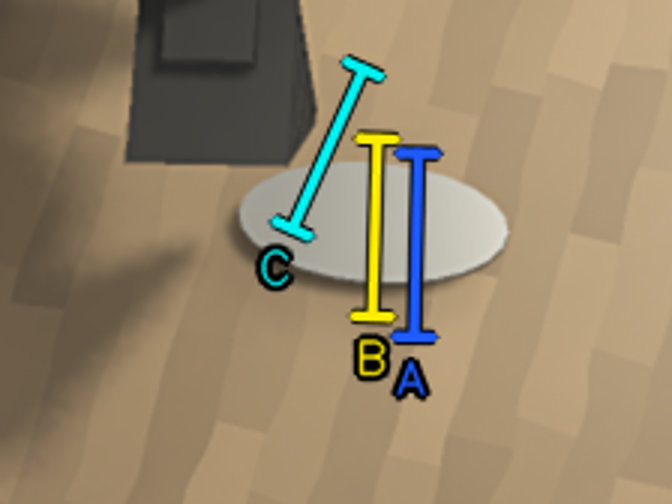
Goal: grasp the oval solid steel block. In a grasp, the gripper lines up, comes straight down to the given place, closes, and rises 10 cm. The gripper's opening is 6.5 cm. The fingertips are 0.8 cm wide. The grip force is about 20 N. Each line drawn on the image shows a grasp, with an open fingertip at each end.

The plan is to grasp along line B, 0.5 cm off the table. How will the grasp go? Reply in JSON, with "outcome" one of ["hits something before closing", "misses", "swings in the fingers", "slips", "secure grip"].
{"outcome": "secure grip"}
